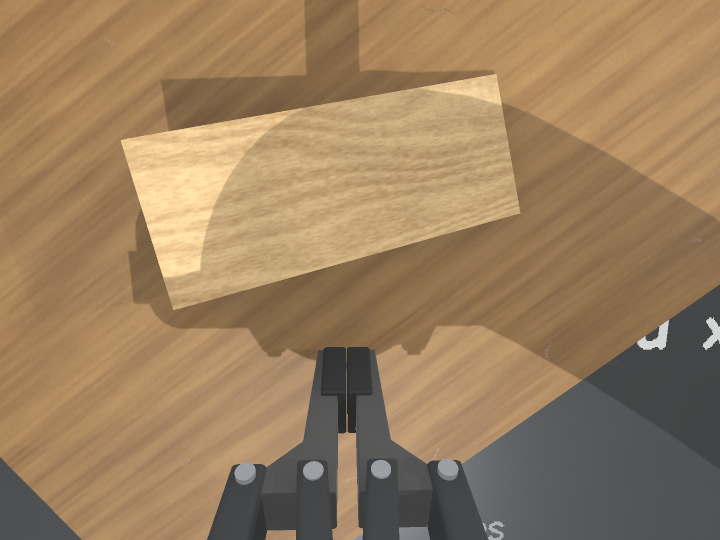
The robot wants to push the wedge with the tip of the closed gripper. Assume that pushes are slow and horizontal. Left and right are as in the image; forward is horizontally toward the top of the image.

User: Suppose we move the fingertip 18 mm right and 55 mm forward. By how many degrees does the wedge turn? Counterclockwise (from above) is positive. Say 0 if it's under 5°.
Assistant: 28

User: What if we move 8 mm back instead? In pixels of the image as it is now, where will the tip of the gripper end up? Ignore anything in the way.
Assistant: (346, 389)

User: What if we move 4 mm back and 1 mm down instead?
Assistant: (346, 376)
